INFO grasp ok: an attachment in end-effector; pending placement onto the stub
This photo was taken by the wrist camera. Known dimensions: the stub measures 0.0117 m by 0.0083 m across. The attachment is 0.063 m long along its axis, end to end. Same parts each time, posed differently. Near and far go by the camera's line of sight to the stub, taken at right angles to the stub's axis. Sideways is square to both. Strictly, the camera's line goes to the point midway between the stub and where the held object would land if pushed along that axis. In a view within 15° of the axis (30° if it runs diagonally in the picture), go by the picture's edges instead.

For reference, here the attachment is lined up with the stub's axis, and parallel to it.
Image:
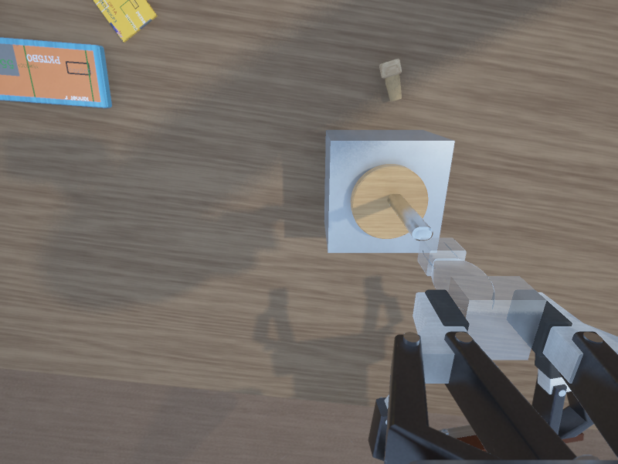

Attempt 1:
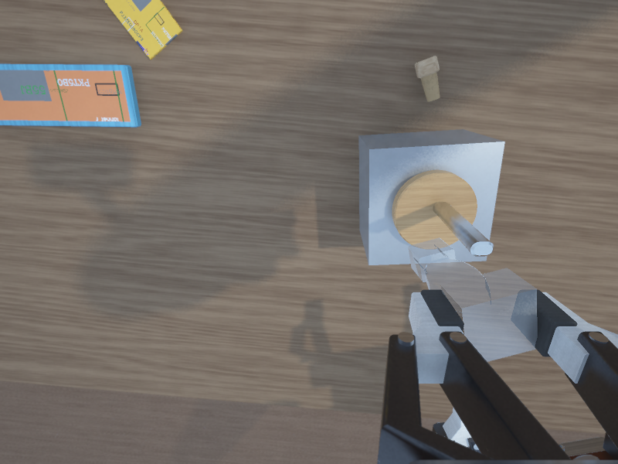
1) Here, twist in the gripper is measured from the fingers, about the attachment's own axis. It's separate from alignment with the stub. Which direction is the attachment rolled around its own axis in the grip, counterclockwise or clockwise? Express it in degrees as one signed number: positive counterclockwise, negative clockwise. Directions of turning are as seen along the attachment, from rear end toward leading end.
+14
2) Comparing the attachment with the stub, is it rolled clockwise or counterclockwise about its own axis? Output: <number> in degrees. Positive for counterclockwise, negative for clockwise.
+11
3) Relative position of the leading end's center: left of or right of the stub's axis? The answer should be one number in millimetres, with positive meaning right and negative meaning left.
-22.7
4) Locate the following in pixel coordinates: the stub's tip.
(483, 250)

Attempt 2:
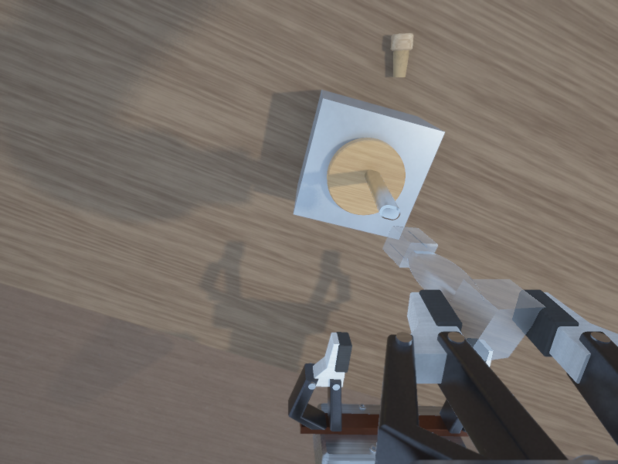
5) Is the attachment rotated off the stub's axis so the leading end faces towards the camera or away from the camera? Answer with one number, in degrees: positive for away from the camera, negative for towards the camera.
-15
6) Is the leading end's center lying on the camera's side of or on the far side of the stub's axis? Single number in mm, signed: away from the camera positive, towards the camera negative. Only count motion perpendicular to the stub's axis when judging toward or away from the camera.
+2.2
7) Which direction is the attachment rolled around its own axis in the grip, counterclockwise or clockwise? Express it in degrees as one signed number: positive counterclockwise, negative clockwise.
-17
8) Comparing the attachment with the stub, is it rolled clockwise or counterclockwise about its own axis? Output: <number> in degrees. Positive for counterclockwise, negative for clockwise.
-1
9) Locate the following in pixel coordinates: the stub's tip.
(390, 213)

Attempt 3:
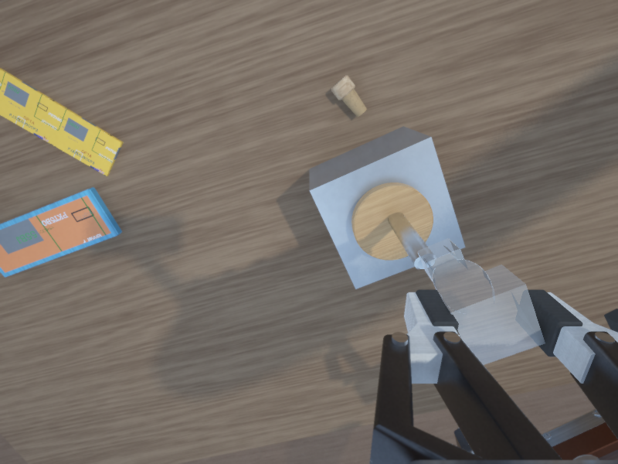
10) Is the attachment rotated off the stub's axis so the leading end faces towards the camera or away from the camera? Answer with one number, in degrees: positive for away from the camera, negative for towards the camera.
+4
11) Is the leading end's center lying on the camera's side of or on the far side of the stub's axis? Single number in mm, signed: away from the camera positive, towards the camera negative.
-1.8
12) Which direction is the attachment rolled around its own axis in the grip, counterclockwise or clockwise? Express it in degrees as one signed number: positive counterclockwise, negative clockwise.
+26
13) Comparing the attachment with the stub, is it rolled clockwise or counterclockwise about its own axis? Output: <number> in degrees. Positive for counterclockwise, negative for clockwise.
+2
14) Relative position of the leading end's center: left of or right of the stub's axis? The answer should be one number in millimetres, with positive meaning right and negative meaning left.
+6.6
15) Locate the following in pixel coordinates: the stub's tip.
(426, 263)

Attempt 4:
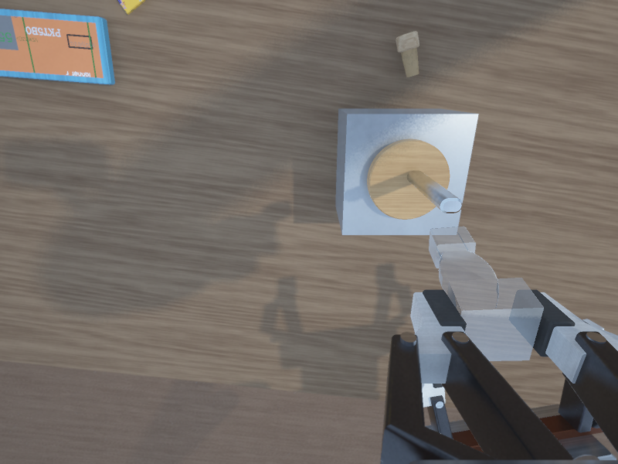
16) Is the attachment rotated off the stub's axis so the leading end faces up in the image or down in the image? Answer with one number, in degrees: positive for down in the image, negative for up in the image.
-8
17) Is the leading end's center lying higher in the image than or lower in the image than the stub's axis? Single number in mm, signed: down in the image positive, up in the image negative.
+12.4
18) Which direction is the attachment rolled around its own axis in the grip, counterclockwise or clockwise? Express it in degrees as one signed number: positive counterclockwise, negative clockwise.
+7
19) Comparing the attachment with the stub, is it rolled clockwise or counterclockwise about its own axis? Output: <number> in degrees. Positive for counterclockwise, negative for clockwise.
+7
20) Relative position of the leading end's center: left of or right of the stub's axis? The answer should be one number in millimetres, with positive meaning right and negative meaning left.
-5.9
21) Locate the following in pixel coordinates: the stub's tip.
(452, 206)

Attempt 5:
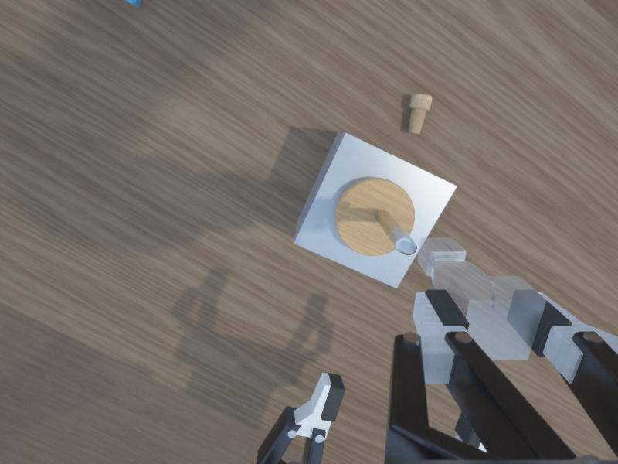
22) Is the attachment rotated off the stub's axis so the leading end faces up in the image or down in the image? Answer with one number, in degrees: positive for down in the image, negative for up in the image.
-6
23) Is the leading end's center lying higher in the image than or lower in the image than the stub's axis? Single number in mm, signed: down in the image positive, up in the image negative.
-1.2
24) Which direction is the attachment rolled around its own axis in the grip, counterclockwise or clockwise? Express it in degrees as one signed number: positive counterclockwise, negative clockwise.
0
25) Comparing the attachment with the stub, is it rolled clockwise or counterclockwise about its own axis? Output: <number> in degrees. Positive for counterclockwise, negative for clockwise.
+25
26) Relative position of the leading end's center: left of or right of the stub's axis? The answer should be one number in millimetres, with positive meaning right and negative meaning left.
+12.4
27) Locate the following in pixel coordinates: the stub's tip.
(406, 247)

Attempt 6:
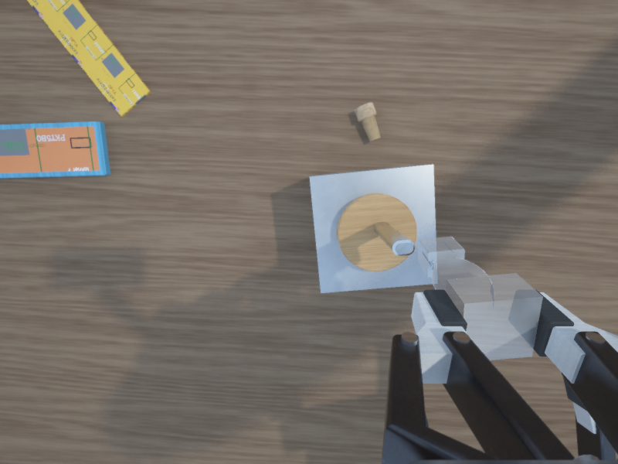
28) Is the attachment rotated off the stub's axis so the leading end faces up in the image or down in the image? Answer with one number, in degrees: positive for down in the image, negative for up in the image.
-13
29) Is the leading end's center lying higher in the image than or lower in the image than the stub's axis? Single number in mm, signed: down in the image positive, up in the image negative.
-0.6
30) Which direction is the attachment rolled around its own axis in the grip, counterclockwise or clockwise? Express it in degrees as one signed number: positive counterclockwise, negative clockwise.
+6
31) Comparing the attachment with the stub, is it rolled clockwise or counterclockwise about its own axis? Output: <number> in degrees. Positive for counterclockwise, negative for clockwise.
0
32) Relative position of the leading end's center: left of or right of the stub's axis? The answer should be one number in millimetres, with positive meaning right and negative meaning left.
+14.1
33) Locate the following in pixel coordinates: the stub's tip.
(404, 248)

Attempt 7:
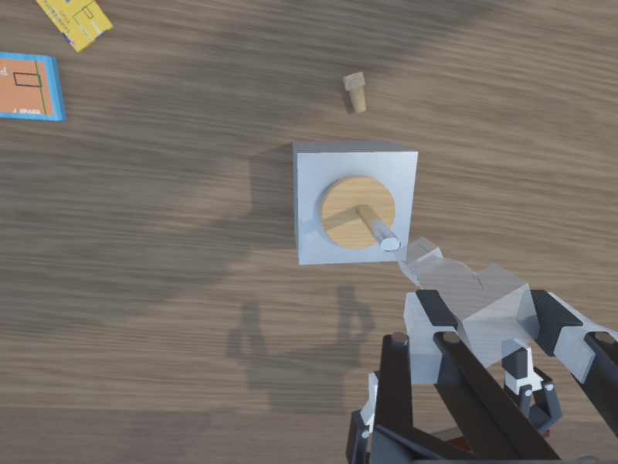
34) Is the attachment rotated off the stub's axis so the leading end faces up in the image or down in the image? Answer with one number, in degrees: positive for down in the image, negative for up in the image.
+2
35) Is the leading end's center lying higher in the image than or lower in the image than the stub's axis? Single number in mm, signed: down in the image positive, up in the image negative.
-3.9
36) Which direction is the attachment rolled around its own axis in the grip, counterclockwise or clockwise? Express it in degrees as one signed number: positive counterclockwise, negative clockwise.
+28
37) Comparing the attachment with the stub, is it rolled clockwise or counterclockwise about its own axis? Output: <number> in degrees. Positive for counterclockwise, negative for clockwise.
+27
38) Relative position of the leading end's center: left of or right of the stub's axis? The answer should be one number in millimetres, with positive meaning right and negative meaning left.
+3.8
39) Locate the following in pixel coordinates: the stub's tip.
(391, 245)
